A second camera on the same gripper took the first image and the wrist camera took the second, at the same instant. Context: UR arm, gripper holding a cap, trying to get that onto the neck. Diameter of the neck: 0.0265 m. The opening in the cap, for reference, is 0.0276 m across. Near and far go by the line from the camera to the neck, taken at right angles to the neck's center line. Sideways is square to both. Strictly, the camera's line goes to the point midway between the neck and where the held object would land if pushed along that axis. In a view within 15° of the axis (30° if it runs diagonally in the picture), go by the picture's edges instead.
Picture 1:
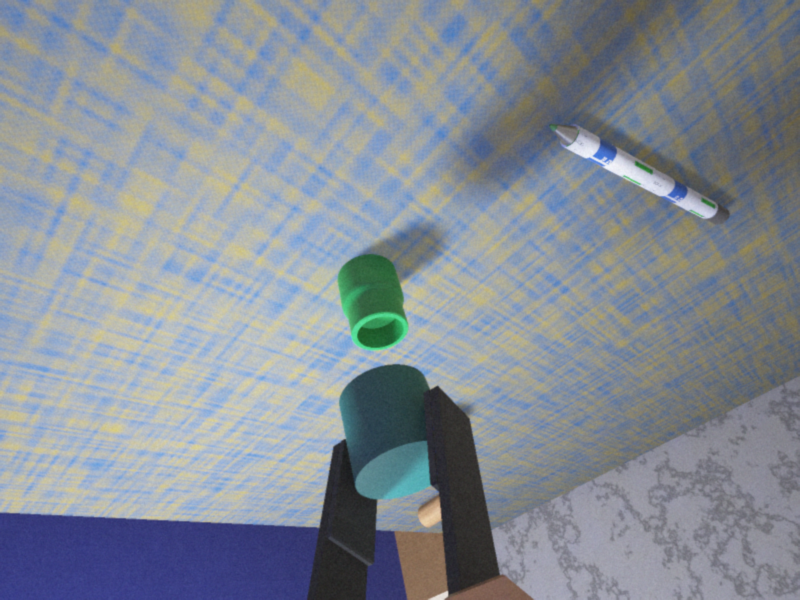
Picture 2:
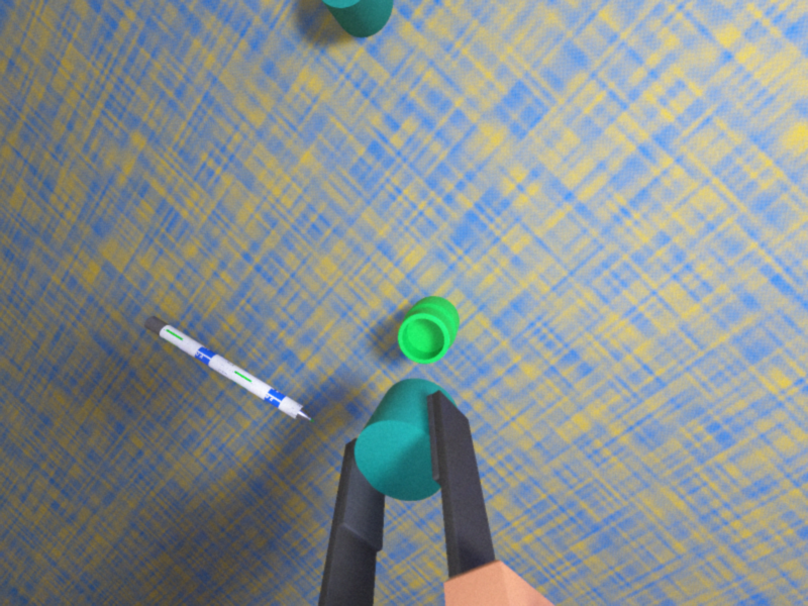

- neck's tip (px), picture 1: [380, 332]
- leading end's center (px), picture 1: [383, 394]
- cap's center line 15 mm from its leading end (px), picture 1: [394, 430]
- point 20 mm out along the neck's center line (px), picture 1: [389, 368]
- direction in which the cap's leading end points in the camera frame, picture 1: [-0.27, -0.63, 0.73]
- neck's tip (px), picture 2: [423, 339]
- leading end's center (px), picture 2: [419, 413]
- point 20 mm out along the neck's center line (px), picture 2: [415, 352]
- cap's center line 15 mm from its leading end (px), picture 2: [410, 435]
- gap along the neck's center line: 42.6 mm
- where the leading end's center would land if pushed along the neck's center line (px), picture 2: [434, 373]
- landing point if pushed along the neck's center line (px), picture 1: [364, 308]
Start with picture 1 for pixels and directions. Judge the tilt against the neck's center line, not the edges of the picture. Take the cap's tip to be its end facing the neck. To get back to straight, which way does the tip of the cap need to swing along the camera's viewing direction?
Toward the camera
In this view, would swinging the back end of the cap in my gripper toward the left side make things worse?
No
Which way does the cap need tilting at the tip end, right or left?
Right
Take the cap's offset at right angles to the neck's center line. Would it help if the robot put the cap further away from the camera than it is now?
Yes
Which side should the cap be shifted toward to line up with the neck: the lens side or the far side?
the far side
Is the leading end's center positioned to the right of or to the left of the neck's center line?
left
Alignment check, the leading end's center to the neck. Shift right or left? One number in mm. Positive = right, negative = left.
4.4
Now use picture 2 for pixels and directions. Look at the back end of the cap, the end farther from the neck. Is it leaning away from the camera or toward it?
Away
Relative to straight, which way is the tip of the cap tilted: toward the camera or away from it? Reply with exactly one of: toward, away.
toward
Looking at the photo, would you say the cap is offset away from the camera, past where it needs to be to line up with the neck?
Yes
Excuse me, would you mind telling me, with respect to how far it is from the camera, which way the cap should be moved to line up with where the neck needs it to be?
Nearer the camera
